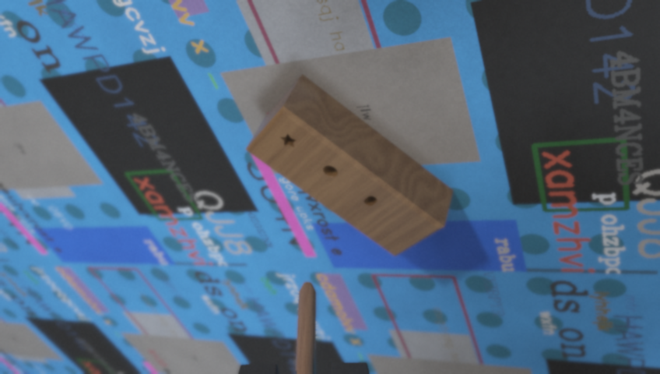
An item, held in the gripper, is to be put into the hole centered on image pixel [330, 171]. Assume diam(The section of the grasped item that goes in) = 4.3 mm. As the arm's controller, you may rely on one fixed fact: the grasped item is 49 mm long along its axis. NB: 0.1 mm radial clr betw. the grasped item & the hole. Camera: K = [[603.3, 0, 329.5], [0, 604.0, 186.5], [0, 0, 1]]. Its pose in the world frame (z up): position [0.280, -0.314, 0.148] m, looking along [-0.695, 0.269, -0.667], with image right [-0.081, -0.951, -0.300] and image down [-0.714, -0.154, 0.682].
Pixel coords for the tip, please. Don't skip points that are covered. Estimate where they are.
x=307, y=285
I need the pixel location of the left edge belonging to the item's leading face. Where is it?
x=302, y=283
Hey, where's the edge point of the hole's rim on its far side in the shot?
x=328, y=176
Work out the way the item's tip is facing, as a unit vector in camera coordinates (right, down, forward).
[-0.01, -0.63, 0.77]
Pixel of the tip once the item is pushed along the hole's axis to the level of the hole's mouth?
x=360, y=155
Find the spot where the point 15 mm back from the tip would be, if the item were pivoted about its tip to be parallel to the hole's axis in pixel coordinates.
x=286, y=336
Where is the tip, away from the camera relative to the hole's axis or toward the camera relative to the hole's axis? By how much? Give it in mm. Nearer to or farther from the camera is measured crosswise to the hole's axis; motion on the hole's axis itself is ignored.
toward, 12 mm
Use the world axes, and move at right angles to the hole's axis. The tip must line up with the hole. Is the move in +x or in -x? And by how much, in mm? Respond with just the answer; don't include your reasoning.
-x, 9 mm
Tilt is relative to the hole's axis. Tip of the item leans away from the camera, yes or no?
Yes
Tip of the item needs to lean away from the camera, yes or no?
No
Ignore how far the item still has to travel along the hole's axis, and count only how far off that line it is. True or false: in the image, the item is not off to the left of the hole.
True
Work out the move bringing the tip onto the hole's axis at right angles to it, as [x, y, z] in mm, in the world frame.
[-8.5, 10.3, 0.0]
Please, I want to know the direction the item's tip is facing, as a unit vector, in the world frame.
[-0.08, 0.31, -0.95]
